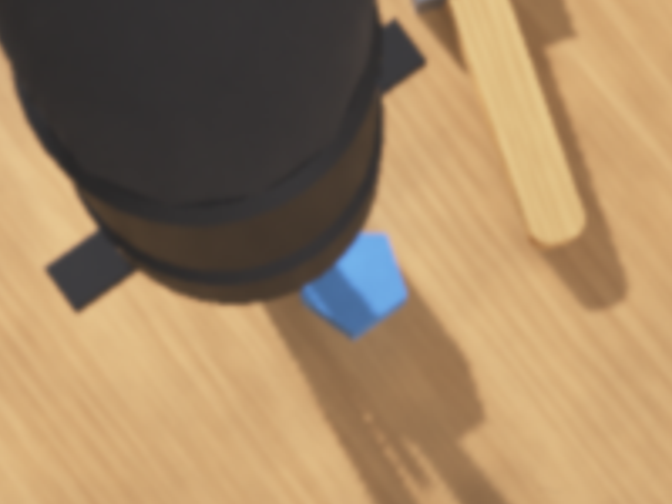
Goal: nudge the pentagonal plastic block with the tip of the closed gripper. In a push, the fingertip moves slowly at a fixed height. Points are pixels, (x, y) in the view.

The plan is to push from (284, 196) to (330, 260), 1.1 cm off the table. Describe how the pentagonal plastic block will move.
It slides along with almost no turn.
